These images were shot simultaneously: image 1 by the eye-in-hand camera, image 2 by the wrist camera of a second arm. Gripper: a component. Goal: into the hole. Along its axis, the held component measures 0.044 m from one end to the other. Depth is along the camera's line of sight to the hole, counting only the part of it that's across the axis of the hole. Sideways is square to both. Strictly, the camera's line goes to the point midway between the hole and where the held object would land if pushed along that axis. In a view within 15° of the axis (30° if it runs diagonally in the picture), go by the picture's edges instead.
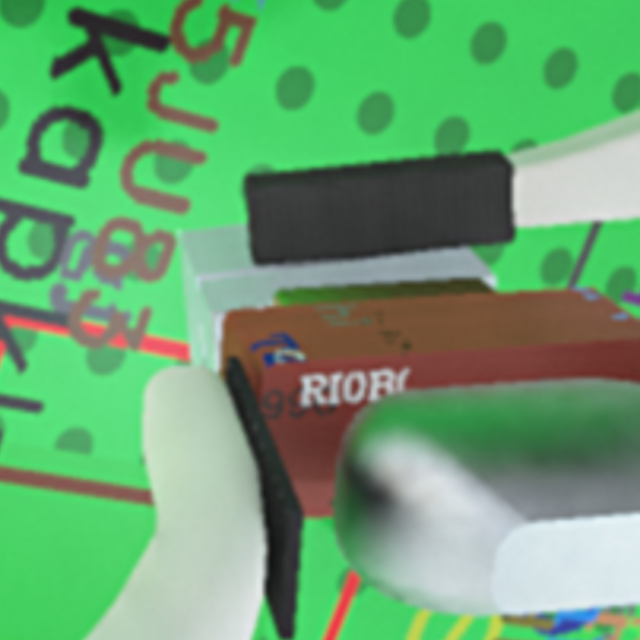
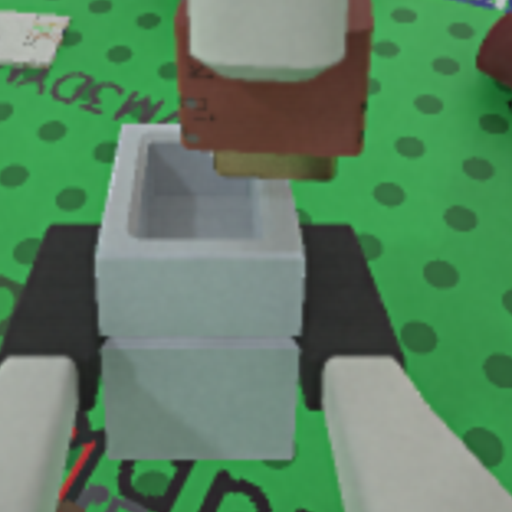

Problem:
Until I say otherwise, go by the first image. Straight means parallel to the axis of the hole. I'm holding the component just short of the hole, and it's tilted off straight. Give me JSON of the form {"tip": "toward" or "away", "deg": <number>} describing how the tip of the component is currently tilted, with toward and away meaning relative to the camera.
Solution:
{"tip": "toward", "deg": 5}
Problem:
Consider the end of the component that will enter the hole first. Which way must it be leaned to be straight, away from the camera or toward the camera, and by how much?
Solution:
Away from the camera, 5°
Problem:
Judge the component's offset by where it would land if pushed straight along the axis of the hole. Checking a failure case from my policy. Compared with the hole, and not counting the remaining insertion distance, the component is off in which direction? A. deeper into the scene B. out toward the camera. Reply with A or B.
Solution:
B
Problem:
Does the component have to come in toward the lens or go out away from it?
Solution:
out
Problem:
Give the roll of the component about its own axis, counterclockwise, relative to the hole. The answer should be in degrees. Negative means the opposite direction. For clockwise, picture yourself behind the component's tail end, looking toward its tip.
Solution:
-7
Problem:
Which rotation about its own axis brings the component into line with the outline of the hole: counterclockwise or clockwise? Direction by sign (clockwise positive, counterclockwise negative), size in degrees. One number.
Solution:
-7
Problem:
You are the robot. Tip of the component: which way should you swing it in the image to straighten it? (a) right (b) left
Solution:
a
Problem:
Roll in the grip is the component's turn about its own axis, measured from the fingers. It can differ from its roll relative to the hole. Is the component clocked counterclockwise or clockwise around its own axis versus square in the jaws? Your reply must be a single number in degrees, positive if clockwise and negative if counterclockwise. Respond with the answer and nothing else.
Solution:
0
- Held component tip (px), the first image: (371, 335)
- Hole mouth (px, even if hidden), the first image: (358, 381)
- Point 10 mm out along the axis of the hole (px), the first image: (381, 421)
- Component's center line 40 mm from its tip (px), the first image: (565, 537)
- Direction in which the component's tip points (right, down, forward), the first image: [-0.13, -0.35, 0.93]
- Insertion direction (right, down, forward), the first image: [0.01, -0.34, 0.94]
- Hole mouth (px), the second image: (200, 179)
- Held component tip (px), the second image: (279, 122)
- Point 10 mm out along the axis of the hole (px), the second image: (200, 101)
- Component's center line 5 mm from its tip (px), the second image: (279, 84)
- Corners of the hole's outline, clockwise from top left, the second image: (148, 134), (252, 134), (265, 234), (135, 234)
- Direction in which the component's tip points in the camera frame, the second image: [0.04, 0.85, 0.53]
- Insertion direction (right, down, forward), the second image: [0.00, 0.91, 0.41]
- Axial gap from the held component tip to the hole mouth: 7 mm
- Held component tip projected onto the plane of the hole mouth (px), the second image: (276, 179)
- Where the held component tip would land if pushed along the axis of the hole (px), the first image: (353, 308)
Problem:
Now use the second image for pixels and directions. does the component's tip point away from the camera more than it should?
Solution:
yes
